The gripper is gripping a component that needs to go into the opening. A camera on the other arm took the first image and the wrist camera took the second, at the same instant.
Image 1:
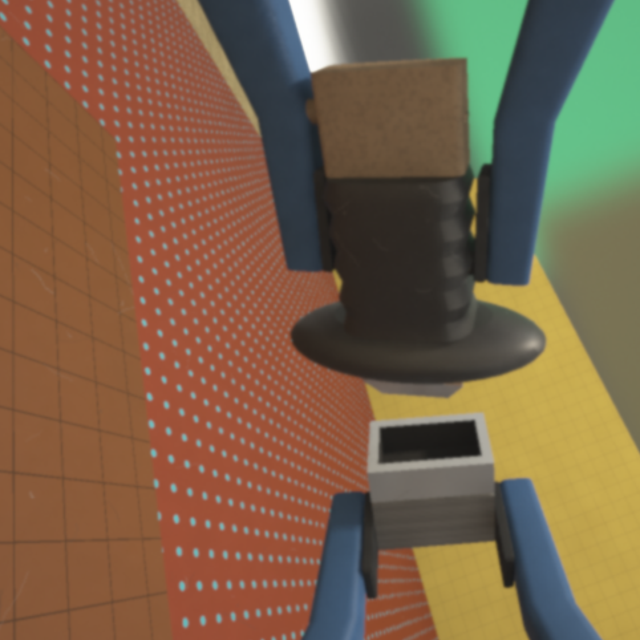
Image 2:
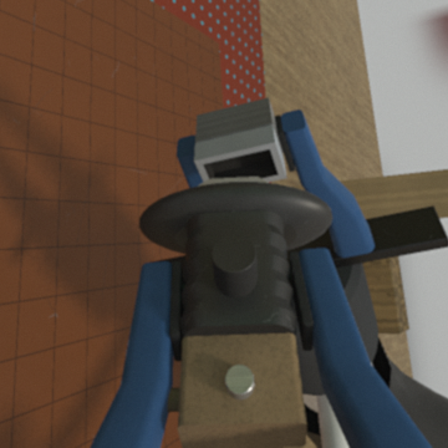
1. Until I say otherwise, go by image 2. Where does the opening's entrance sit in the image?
[240, 169]
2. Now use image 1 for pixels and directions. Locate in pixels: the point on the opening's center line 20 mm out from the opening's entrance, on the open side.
[422, 363]
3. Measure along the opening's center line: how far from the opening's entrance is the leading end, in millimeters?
11.3 mm
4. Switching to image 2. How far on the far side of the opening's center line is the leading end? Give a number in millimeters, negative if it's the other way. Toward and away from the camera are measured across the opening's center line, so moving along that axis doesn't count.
-4.2
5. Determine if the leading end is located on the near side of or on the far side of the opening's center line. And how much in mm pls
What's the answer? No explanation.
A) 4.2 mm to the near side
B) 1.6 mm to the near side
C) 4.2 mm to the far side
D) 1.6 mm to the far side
A
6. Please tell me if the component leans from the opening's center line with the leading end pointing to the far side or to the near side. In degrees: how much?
1 deg to the near side
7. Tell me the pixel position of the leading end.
[233, 186]
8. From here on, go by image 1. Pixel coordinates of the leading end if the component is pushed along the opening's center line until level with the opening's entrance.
[421, 426]
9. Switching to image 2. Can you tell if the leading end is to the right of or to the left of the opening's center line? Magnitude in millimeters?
2.4 mm left
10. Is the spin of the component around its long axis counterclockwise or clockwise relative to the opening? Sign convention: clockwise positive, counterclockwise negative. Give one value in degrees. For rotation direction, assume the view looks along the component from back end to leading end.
+13
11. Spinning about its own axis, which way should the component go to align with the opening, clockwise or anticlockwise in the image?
It should go anticlockwise.
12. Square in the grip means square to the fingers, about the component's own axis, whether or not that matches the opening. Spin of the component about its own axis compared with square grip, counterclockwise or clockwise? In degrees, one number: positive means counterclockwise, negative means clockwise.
0
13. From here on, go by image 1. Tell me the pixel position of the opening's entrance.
[428, 441]
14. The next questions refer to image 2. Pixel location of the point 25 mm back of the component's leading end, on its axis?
[236, 260]
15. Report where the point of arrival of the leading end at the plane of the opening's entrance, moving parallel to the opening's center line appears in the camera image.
[232, 159]
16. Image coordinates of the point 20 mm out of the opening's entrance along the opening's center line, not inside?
[243, 219]
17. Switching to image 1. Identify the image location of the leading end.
[418, 385]
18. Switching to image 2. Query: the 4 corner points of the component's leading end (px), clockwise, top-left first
[208, 178], [257, 176], [258, 193], [210, 196]
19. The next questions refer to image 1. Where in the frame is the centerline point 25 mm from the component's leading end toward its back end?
[408, 280]
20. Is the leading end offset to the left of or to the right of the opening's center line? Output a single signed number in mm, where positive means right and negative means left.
-1.3
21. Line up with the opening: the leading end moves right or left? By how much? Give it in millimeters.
1.3 mm right
